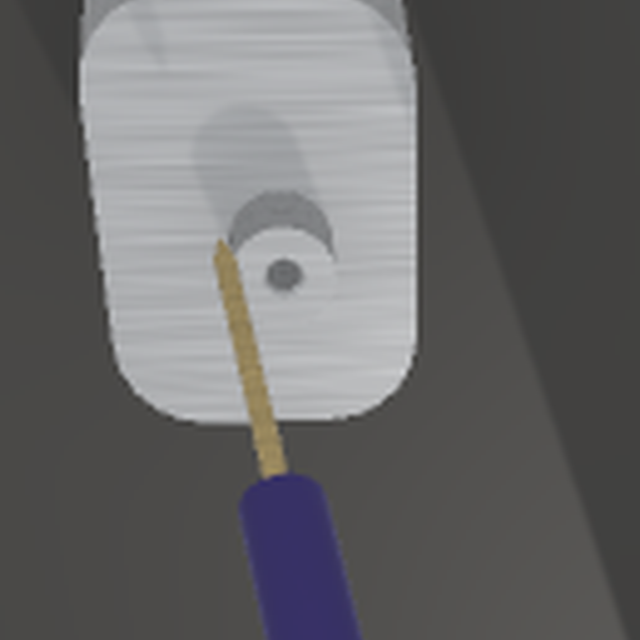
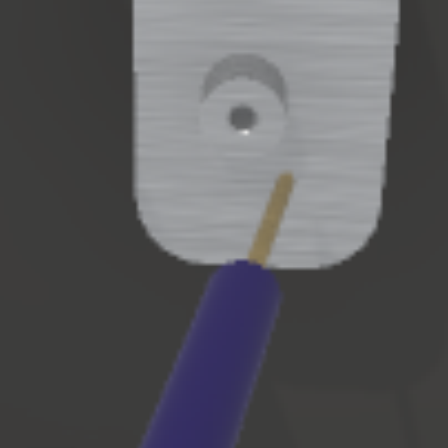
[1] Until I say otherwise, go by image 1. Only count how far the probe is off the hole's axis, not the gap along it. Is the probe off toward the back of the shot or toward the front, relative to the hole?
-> Toward the front
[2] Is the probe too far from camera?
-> No
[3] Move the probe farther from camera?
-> Yes
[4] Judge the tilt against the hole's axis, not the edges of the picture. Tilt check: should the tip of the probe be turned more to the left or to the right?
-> right
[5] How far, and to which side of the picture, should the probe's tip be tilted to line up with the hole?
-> 7° to the right
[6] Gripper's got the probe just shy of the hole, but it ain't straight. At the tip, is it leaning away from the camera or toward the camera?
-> Toward
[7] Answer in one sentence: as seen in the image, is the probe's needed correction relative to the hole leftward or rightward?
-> Its needed correction is rightward.
